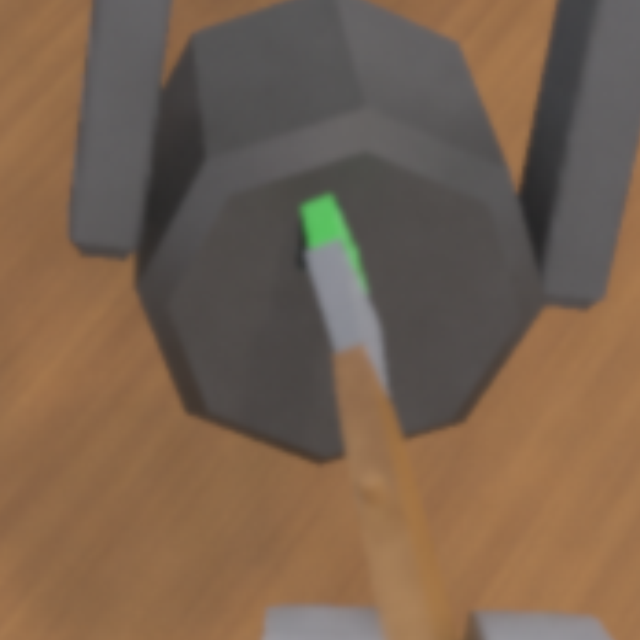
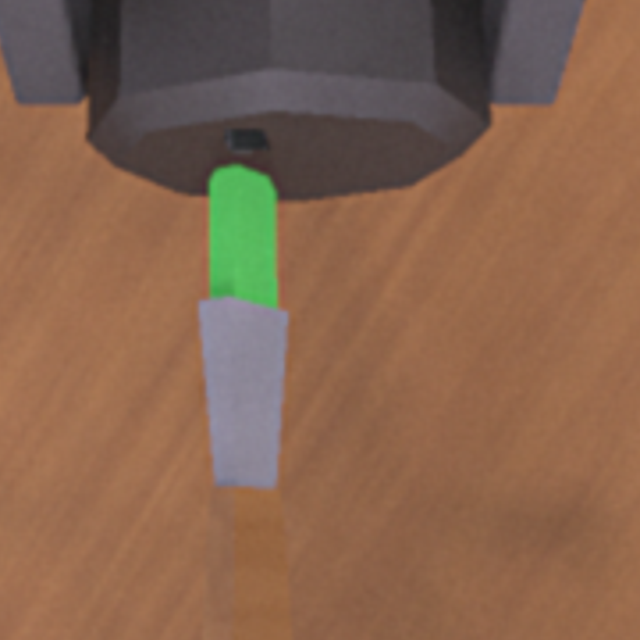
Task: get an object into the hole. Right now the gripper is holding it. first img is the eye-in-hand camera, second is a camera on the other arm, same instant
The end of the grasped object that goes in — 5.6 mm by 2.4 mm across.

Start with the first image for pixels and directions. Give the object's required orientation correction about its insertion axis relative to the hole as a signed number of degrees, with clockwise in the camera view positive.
27.6°

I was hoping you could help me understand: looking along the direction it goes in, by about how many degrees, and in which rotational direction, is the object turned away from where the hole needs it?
27.6° counterclockwise

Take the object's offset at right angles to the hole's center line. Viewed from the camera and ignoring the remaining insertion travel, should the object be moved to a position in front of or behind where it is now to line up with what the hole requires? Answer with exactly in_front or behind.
behind

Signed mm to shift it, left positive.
0.9 mm

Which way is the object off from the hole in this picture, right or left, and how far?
Right, 0.9 mm
